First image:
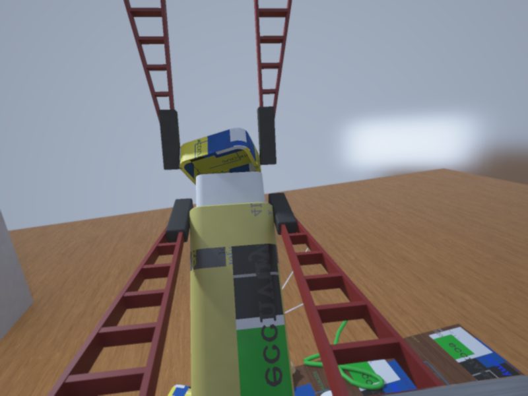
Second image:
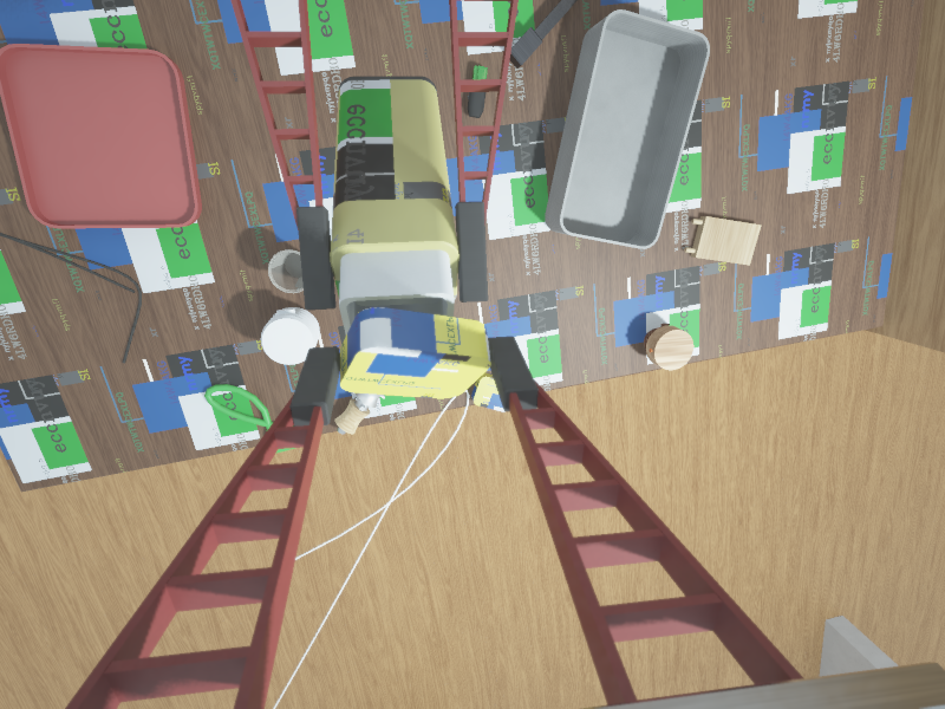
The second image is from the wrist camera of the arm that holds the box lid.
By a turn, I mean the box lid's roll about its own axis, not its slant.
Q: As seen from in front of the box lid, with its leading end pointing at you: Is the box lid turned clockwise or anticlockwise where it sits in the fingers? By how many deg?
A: anticlockwise, 21°

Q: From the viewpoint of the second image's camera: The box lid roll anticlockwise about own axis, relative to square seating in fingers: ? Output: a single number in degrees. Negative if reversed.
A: -21

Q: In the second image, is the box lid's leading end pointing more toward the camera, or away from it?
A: away

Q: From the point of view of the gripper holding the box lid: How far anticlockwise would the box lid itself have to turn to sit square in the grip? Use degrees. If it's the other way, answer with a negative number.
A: 21
